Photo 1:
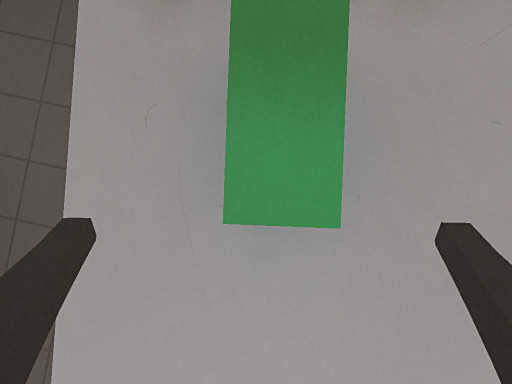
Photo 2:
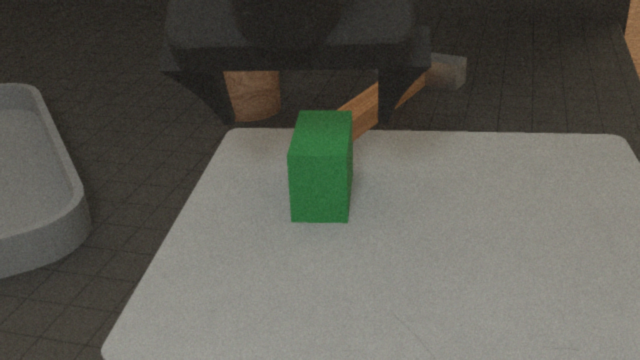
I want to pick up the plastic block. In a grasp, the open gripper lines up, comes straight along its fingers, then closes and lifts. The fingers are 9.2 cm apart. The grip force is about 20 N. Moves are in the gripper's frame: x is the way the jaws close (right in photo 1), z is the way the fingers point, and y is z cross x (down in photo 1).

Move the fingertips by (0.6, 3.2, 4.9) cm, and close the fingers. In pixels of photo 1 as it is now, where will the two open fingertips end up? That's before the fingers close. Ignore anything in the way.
(170, 209) and (386, 211)

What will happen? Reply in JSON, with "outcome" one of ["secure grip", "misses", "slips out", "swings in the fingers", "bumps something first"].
{"outcome": "secure grip"}

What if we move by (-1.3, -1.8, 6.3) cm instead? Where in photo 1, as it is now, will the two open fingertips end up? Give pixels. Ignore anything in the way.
(111, 81) and (354, 82)
